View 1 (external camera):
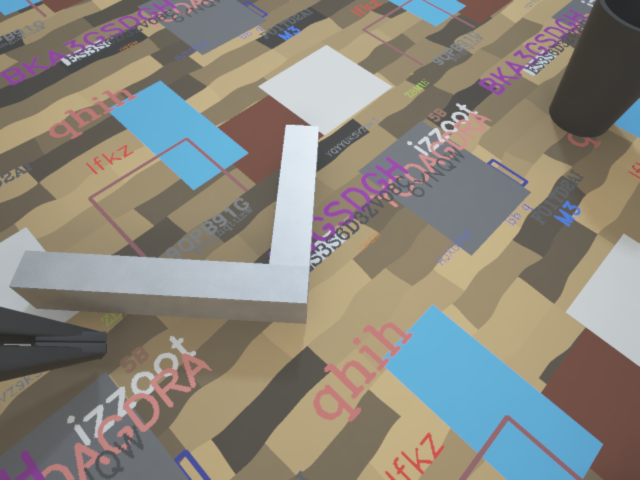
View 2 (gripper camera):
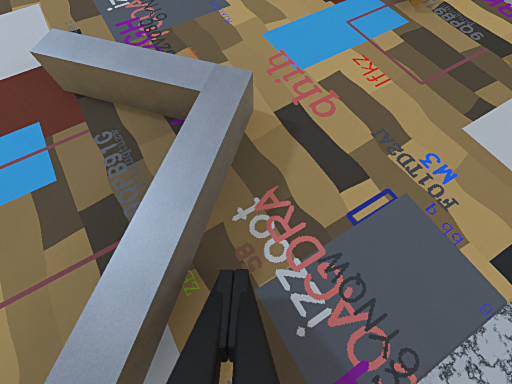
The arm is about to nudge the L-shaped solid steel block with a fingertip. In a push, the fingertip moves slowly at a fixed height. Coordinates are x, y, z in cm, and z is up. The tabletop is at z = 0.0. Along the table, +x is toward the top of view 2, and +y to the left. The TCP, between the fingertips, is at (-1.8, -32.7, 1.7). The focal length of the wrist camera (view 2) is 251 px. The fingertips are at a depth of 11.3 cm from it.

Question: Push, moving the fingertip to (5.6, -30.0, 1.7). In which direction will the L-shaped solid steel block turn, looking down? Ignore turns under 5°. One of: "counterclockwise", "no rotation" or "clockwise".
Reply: no rotation

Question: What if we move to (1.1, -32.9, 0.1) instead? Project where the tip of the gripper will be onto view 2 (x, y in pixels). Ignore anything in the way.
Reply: (242, 224)
